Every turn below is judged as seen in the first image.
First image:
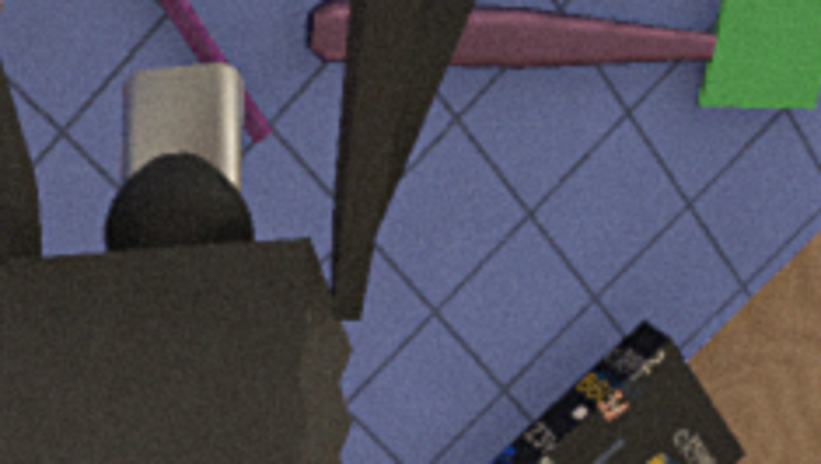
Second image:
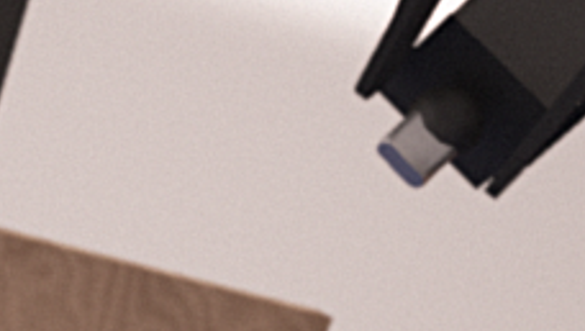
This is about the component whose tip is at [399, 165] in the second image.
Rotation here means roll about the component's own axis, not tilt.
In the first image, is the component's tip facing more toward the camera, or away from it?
Away
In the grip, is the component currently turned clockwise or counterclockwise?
Counterclockwise
